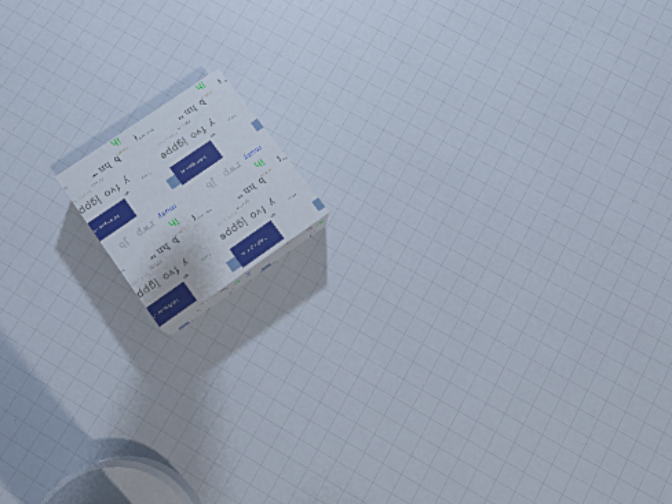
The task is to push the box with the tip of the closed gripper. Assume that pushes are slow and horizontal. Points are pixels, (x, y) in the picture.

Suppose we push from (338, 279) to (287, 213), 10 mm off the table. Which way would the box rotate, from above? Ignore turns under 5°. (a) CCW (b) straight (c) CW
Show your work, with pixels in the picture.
In the picture, it goes mostly up.
The center of mass is at (195, 202).
The push's line passes right of the center of mass.
Pushing up, right of the center of mass, turns it counterclockwise.
Answer: a
